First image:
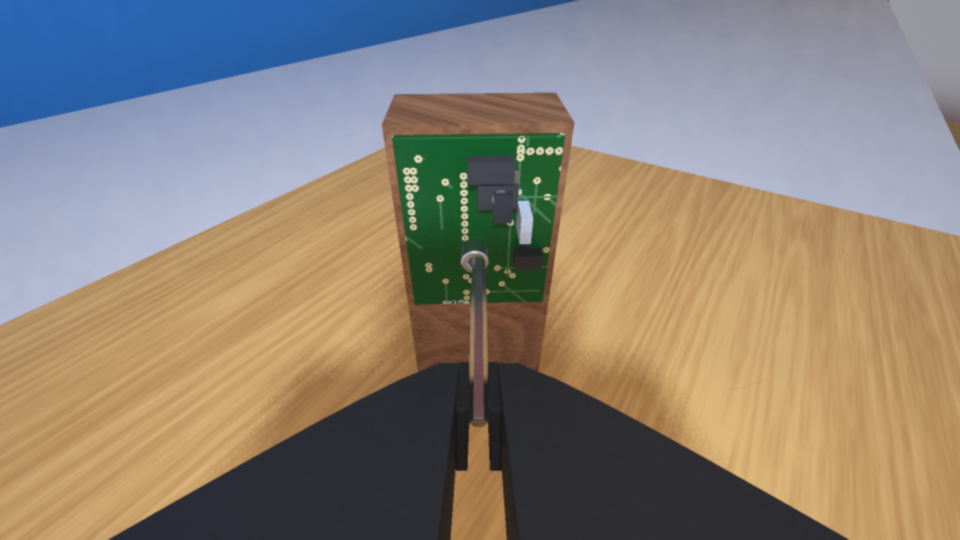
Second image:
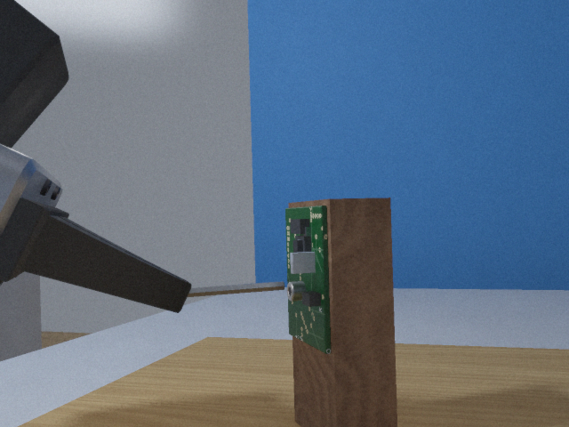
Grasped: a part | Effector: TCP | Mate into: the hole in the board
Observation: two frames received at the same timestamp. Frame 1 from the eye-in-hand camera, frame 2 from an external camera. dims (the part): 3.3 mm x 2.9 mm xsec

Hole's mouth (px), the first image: [474, 263]
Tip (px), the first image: [478, 261]
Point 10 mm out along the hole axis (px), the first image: [476, 289]
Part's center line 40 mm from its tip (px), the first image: [478, 411]
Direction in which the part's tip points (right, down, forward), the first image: [0.00, -0.64, 0.77]
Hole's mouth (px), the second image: [289, 291]
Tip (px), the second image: [283, 285]
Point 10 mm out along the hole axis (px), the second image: [262, 293]
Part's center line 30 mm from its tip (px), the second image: [197, 291]
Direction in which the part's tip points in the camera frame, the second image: [0.96, -0.04, 0.28]
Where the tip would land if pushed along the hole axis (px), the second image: [290, 285]
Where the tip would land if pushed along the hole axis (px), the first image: [478, 255]
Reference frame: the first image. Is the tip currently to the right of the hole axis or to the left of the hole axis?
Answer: Right
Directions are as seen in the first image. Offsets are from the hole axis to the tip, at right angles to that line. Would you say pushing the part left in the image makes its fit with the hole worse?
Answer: No
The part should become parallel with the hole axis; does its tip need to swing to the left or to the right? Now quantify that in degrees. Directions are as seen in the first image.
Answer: Left, 2°
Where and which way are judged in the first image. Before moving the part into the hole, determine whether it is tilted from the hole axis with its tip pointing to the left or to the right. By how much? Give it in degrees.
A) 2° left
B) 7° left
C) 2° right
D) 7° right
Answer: C
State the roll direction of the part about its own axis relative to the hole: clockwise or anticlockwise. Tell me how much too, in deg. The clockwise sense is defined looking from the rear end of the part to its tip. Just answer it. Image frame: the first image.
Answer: 0°
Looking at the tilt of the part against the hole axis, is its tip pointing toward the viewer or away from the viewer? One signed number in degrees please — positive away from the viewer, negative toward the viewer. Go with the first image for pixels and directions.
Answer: -1
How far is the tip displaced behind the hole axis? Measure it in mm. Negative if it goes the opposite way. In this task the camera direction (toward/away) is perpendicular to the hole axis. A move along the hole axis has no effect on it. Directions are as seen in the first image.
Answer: -2.4
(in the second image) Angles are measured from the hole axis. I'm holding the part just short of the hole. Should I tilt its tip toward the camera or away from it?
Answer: Away from the camera.
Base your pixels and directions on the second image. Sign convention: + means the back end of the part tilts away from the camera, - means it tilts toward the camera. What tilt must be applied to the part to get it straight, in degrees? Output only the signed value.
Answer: -2
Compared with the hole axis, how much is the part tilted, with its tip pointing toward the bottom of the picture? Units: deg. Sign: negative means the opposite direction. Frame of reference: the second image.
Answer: 0
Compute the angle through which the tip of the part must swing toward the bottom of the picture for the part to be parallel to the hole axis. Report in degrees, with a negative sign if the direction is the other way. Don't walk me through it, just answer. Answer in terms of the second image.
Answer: 0
